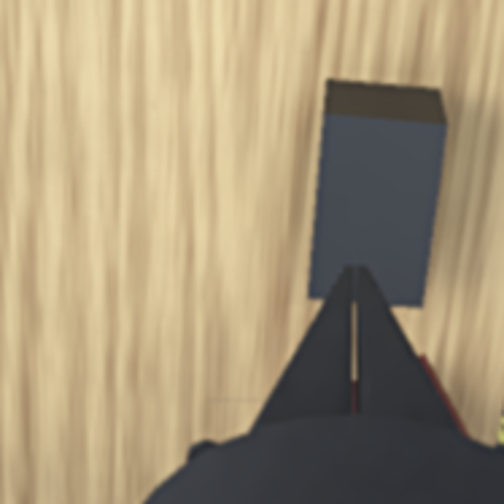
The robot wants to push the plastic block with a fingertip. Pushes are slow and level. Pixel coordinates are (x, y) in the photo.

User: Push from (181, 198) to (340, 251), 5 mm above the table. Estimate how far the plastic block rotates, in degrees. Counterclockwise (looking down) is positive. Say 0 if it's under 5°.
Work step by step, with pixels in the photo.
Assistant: In the photo, it goes mostly right.
The center of mass is at (374, 192). Projected to the push's height, it's at (373, 178).
The push's line passes below the center of mass.
Pushing right, below the center of mass, turns it counterclockwise.
Answer: 25
